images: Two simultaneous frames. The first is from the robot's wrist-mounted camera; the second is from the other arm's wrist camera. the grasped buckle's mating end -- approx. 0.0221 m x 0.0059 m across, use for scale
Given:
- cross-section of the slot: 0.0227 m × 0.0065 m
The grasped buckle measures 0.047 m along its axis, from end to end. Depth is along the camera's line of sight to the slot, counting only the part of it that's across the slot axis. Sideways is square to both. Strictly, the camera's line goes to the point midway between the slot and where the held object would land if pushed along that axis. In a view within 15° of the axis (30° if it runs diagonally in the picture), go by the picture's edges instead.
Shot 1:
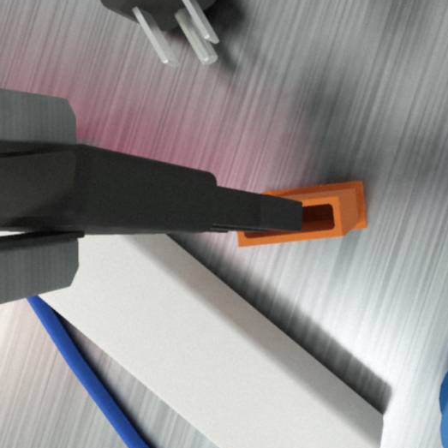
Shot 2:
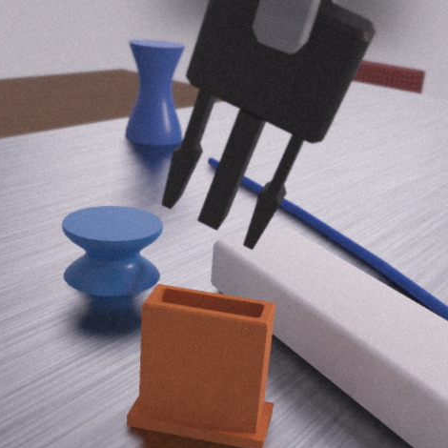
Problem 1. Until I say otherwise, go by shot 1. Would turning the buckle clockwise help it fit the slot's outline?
No.
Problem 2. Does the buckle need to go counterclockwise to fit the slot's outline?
Yes
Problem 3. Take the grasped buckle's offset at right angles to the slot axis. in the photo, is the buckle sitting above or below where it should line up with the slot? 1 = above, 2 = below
1
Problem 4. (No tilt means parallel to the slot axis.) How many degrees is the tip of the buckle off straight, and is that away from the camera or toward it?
14°, toward the camera
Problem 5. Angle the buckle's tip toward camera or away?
away
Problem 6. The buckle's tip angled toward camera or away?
toward
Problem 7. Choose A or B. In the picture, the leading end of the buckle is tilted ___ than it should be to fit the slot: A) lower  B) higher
A
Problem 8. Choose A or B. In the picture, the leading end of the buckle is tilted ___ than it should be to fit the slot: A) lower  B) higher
A
